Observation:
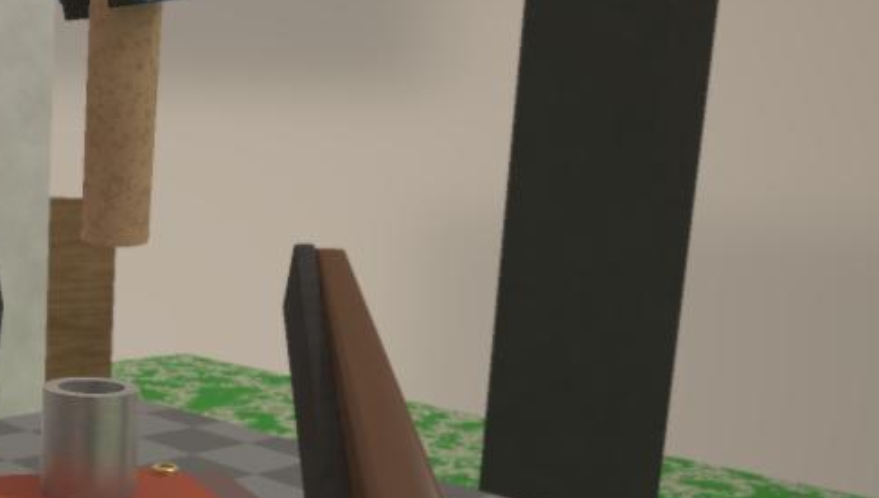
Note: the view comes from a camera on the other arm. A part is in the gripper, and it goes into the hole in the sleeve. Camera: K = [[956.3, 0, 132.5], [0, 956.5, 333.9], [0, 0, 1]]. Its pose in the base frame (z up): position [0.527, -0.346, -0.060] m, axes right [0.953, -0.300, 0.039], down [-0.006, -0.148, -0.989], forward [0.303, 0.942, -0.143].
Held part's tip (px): (114, 238)
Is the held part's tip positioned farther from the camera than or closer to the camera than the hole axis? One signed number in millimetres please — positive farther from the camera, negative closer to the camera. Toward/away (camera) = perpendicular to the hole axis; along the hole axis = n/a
-3
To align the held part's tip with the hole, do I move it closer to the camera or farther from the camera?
Farther
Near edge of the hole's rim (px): (90, 393)
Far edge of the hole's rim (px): (91, 380)
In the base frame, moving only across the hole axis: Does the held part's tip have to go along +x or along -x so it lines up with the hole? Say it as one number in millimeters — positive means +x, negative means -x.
-3
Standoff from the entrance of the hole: 31 mm
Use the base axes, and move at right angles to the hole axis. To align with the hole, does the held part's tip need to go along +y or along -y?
+y
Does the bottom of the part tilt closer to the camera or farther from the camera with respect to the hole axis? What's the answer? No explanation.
Farther
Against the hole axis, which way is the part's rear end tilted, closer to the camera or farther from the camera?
Closer
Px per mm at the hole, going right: 4.8
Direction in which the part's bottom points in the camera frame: [-0.05, 0.94, 0.33]
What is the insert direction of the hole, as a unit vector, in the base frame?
[0.00, 0.00, -1.00]
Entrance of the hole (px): (91, 386)
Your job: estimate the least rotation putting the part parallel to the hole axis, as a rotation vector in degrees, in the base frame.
[-11, 3, 0]
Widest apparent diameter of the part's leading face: 67 px
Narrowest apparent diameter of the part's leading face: 16 px
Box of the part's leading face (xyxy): [81, 230, 148, 247]
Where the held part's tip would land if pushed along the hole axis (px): (109, 390)
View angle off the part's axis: 76°
